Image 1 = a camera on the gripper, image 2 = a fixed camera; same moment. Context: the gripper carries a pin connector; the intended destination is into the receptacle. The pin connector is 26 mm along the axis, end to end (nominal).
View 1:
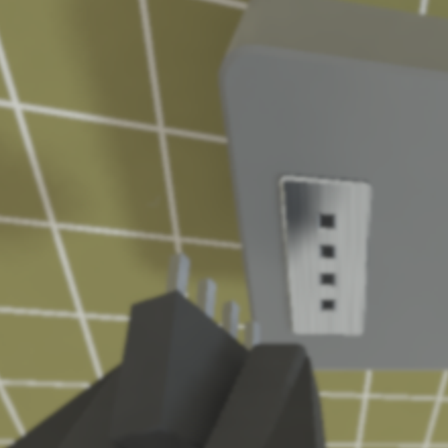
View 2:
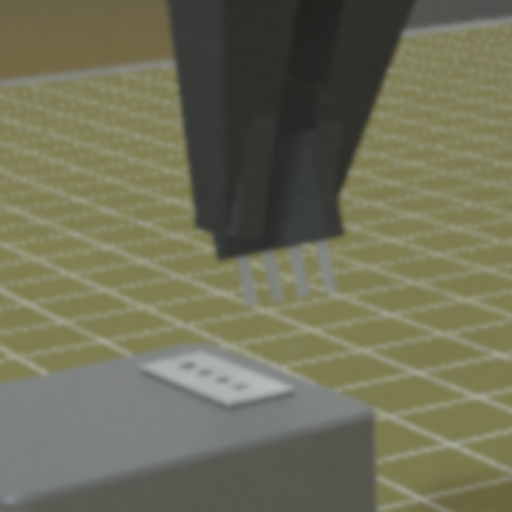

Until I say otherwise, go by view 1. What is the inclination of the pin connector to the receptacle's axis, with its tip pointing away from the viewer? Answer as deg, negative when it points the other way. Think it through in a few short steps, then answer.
Tip at [219, 294]
20 mm back along its center line: [209, 421]
If it were straight, that would be at [197, 394]
The difference has a component of 30.9 px away from the viewer
At about 5.88 px/mm, that's 30.9 / 5.88 = 5.3 mm
Its rear end leans asin(5.3 / 20) = 15° that way, so its tip points toward the viewer
Final answer: -15
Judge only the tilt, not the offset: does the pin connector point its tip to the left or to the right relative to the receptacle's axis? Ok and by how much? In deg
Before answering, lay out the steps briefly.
Tip at [219, 294]
20 mm back along its center line: [209, 421]
If it were straight, that would be at [197, 394]
The difference has a component of 11.1 px to the right
At about 9.39 px/mm, that's 11.1 / 9.39 = 1.2 mm
Its rear end leans asin(1.2 / 20) = 3° that way, so its tip points to the left
Final answer: Left, 3°
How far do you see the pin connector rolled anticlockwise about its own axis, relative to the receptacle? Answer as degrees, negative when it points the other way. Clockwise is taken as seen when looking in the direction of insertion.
27
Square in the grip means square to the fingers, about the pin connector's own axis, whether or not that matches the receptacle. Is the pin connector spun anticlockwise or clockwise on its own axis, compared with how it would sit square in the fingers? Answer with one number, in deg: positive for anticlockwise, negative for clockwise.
15
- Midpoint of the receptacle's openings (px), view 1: [327, 267]
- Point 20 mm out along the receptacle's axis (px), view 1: [329, 345]
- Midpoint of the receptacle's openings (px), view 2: [214, 375]
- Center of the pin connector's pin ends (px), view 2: [291, 298]
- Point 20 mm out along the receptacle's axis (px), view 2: [208, 256]
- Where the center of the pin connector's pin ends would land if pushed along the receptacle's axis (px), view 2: [293, 360]
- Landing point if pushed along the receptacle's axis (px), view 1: [228, 254]
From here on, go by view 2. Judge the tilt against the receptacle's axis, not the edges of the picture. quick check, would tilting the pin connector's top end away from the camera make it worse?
yes
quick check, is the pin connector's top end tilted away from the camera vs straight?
yes
